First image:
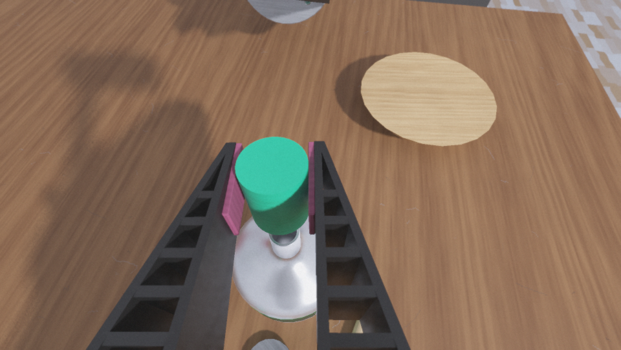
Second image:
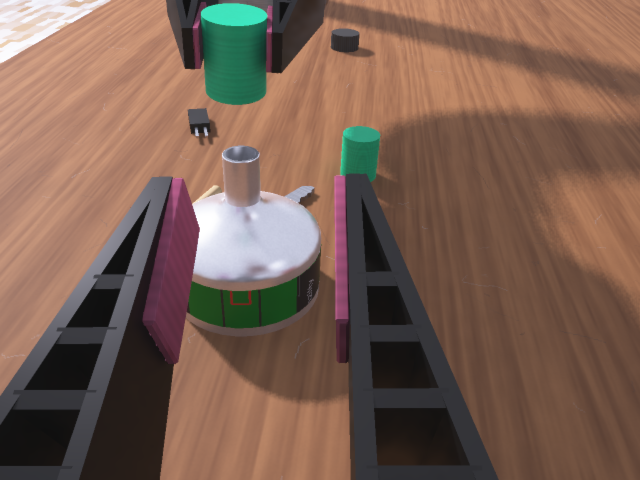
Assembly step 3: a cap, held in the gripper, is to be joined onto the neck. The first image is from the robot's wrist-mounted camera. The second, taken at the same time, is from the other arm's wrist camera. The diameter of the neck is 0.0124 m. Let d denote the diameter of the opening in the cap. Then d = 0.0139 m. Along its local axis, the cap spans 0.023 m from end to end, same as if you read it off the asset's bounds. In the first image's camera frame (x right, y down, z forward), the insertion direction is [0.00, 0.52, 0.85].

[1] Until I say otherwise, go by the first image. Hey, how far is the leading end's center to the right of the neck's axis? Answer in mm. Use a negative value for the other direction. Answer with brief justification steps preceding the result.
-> Leading end at [281, 208], neck at [283, 230]
Gap along the axis ≈ 21.3 mm
Pushed straight on, it lands at [285, 231]
Its miss has a component of 1.1 px right
Scale that way ≈ 2.59 px/mm
Offset = 1.1 / 2.59 = 0.4 mm
Answer: 0.4
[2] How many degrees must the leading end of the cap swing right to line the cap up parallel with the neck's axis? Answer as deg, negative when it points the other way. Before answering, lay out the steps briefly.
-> Leading end at [281, 208]
20 mm back along its center line: [273, 171]
If it were straight, that would be at [275, 176]
The difference has a component of 1.0 px left
At about 3.81 px/mm, that's 1.0 / 3.81 = 0.3 mm
Its tail end leans asin(0.3 / 20) = 1° that way, so its leading end points right
Answer: -1
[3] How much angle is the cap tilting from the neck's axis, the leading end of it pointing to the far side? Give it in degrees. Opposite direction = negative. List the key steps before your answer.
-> If it were straight, the cap would be seen about 25° from end-on
It's seen about 30° from end-on
Its tail end leans 30 - 25 = 5° to the far side, so its leading end points to the near side
Answer: -5
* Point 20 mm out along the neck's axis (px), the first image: [279, 209]
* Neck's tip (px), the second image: [240, 153]
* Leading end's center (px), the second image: [236, 91]
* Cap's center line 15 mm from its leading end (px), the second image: [235, 43]
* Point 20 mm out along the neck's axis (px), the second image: [237, 95]
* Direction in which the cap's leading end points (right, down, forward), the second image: [-0.07, 0.76, 0.64]
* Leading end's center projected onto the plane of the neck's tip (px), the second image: [239, 153]
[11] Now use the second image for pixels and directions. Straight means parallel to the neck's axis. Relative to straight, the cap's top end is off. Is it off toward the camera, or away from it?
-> toward
